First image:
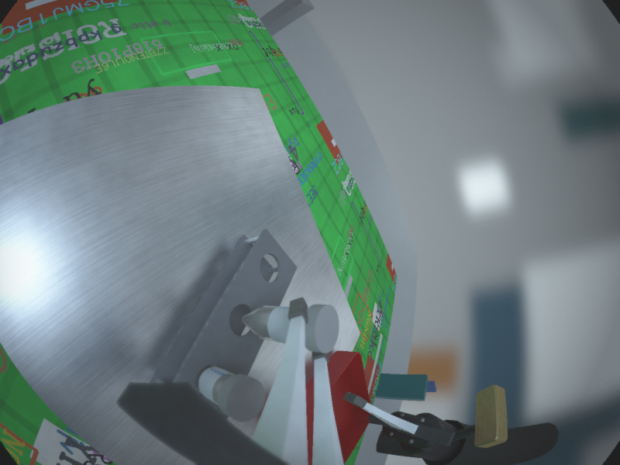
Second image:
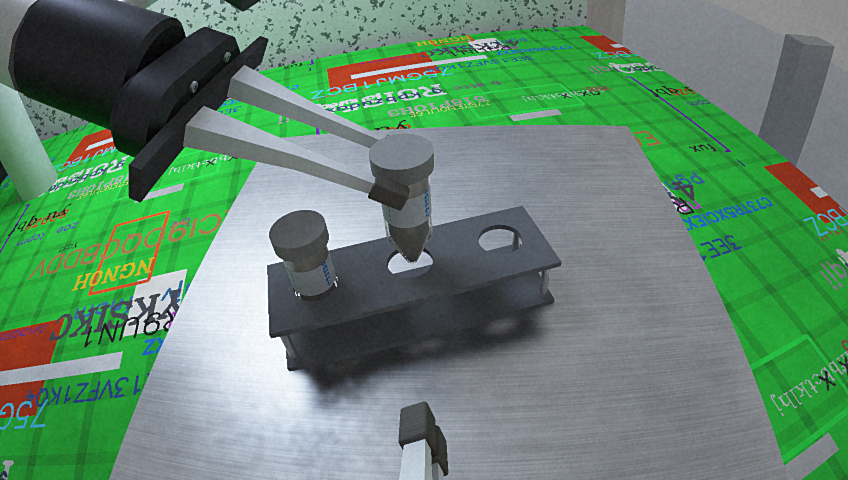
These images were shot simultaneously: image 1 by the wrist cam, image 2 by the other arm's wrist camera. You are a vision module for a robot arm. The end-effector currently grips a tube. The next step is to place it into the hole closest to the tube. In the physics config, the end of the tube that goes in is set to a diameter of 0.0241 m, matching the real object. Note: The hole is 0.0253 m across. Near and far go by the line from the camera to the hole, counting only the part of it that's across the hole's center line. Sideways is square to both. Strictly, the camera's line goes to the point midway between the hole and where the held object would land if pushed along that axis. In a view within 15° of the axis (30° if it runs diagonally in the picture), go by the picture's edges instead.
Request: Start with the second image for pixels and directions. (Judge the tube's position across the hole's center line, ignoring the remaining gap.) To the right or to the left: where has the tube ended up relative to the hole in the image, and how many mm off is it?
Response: To the right, 1.3 mm
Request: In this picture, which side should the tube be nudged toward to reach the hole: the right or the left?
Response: It should be nudged toward the left.
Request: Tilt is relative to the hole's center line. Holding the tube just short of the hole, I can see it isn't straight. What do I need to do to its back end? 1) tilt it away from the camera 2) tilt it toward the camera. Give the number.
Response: 1
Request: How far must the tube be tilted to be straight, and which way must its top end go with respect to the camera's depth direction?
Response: 3 degrees, top end away from the camera
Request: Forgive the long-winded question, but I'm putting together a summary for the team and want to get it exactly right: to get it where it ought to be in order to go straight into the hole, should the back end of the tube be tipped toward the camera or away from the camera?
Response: Away
